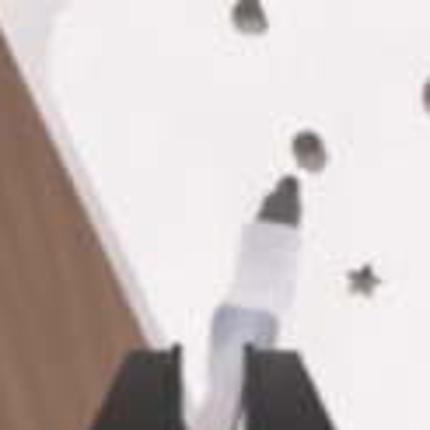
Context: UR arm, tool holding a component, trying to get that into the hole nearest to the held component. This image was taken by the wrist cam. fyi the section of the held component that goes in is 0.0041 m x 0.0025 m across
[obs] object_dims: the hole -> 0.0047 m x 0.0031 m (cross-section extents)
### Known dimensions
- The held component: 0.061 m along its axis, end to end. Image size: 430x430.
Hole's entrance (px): (309, 152)
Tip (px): (287, 193)
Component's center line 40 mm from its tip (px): (235, 373)
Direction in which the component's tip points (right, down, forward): [0.14, -0.47, 0.87]
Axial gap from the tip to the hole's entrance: 2.7 mm
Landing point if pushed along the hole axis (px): (287, 184)
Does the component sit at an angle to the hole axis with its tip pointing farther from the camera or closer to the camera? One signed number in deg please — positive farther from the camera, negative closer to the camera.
-2
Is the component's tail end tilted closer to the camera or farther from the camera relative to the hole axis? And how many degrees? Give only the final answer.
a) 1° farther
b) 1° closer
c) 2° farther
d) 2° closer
c
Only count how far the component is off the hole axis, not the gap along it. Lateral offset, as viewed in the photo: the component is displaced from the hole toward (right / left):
Left
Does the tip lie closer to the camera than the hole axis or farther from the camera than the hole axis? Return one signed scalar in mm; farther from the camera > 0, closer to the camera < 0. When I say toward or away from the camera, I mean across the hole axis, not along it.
3.0
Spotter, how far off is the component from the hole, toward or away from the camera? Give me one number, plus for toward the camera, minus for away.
-3.0 mm
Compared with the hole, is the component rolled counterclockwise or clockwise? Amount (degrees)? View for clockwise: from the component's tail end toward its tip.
Clockwise, 29°
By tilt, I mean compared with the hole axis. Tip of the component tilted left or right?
Right
